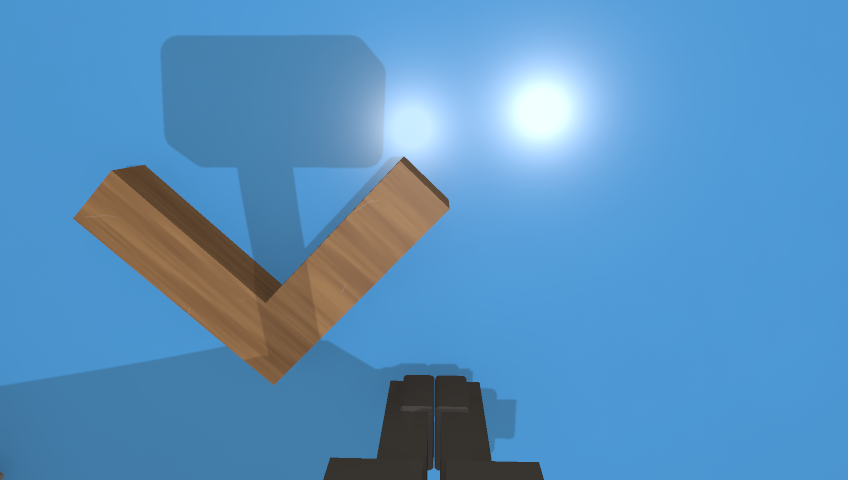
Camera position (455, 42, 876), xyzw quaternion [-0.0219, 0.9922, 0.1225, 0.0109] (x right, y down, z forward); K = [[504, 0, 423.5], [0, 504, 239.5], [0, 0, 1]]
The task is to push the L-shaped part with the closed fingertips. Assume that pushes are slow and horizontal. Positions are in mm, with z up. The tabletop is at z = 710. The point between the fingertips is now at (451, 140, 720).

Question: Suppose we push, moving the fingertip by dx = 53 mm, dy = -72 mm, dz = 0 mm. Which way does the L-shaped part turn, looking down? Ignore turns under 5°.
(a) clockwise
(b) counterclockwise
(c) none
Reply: b

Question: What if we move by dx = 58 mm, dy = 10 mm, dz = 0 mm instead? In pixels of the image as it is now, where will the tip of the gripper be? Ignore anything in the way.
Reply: (270, 420)
